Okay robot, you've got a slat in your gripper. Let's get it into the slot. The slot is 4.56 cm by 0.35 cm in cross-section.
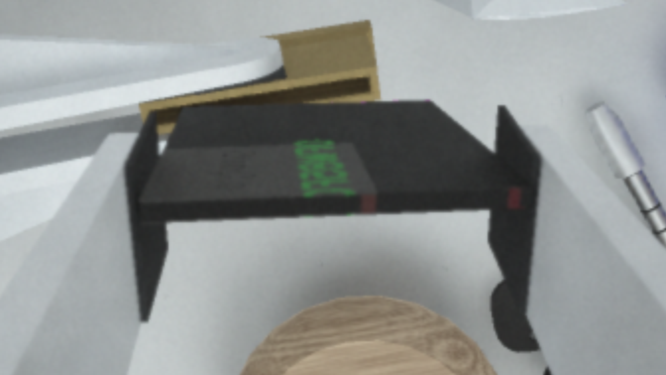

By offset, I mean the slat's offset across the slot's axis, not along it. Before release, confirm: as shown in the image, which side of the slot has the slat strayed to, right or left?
Right
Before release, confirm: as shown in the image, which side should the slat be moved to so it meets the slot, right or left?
Left
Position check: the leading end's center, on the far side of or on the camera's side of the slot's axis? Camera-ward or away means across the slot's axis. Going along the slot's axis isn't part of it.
Camera's side
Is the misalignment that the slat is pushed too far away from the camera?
No
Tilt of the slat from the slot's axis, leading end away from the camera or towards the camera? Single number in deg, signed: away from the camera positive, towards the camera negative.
9
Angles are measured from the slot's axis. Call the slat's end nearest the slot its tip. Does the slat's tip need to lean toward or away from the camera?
It needs to lean toward the camera.
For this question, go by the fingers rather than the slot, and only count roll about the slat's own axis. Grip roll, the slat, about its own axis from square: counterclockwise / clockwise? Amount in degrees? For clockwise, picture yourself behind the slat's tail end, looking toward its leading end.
0°
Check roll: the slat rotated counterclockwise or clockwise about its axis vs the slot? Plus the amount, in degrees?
8° clockwise
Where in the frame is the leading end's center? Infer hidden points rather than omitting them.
(307, 110)
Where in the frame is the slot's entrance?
(260, 101)
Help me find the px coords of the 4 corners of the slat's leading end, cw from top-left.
(183, 106), (429, 99), (429, 114), (184, 121)
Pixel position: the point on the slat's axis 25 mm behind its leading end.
(317, 138)
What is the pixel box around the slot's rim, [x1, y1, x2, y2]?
[149, 76, 371, 126]
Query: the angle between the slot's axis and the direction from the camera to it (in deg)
19
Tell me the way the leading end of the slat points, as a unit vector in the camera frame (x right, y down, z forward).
[-0.07, -0.25, 0.97]
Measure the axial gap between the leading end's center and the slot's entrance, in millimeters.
19.6
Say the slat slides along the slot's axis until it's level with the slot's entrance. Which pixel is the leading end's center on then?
(306, 78)
